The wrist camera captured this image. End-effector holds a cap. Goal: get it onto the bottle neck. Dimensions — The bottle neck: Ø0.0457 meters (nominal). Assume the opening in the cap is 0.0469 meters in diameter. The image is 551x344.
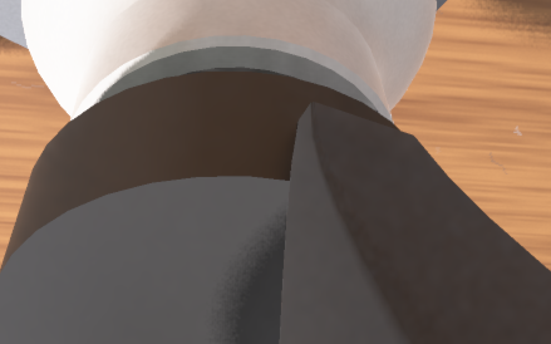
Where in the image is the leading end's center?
(231,224)
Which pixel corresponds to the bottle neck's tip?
(232,177)
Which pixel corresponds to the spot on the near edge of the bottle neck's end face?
(230,46)
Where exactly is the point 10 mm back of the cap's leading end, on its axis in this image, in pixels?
(230,298)
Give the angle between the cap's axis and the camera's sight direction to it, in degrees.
53°
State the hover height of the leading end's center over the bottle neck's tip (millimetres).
7.5 mm
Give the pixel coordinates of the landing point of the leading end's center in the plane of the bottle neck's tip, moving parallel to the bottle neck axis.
(231,178)
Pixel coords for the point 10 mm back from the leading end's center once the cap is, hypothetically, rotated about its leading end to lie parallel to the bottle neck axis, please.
(232,296)
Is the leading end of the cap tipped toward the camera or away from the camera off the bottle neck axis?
toward
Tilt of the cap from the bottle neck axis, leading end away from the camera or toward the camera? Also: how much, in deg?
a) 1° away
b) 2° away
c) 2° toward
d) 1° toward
c
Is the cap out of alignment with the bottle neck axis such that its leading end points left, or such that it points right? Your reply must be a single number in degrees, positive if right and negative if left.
1
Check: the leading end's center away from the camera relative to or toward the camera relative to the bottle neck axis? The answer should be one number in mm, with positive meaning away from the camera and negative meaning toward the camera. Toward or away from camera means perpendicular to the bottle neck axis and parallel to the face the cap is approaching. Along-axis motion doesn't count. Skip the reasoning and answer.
0.4
